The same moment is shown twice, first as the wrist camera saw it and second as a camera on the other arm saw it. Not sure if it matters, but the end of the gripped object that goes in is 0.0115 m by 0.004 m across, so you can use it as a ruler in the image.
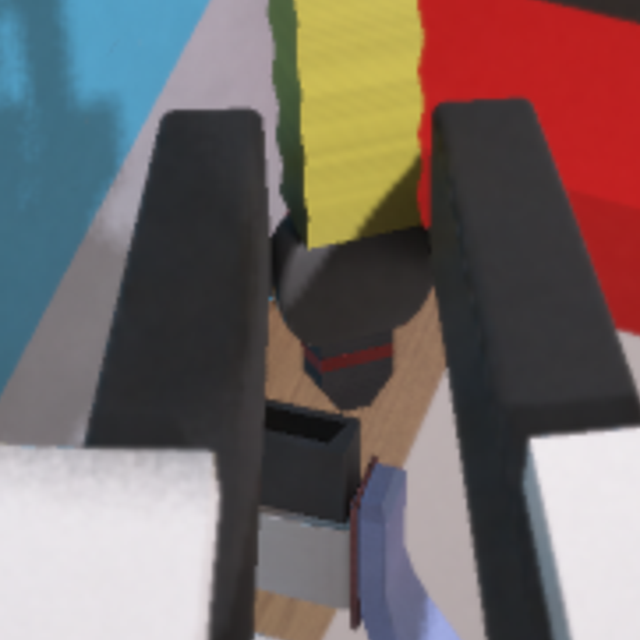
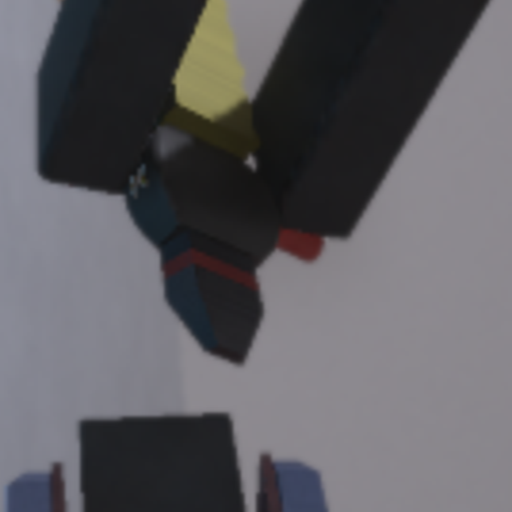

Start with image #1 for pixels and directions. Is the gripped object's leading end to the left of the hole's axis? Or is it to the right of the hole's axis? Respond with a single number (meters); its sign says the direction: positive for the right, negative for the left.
0.007

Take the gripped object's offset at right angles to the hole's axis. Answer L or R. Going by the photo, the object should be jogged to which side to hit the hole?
L

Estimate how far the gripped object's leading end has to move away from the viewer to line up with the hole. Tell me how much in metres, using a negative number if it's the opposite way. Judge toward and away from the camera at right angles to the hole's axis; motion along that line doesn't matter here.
0.005

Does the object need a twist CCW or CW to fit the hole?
It needs a 35.1° twist CW.

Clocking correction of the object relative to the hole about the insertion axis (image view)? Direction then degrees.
CW 35.1 deg
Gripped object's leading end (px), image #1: (354, 405)
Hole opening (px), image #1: (299, 424)
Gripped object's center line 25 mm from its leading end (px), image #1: (350, 247)
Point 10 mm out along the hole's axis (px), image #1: (296, 371)
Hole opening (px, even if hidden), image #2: (155, 438)
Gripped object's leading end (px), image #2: (228, 355)
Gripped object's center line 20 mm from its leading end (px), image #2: (203, 214)
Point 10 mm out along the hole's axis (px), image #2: (146, 355)
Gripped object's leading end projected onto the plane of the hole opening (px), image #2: (239, 422)
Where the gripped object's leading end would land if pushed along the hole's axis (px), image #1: (354, 447)

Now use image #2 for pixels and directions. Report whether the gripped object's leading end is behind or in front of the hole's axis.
In front
